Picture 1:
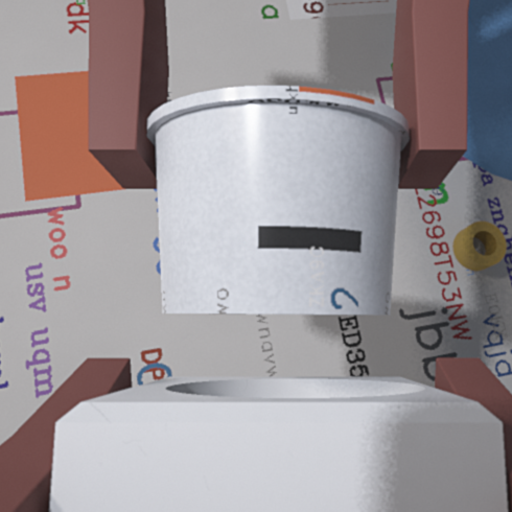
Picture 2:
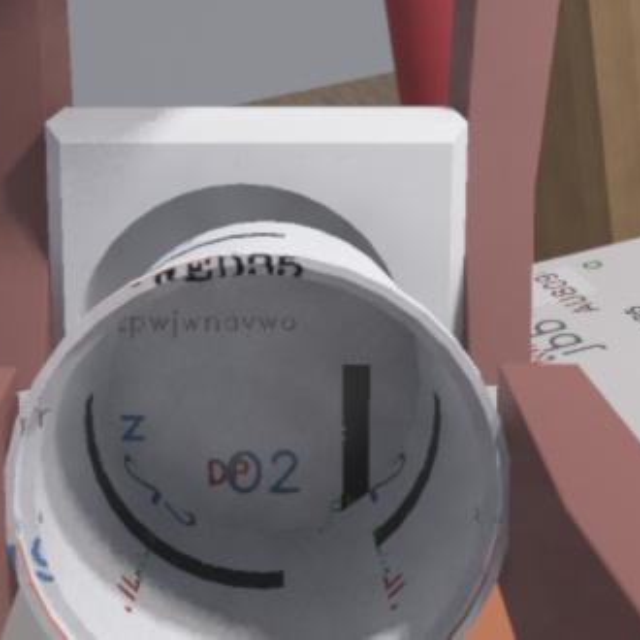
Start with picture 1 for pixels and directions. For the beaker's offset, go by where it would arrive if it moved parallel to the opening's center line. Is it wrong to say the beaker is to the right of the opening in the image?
Yes
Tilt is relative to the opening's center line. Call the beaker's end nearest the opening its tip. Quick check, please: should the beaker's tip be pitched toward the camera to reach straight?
Yes
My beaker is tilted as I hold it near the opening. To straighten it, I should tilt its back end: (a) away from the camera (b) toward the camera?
a
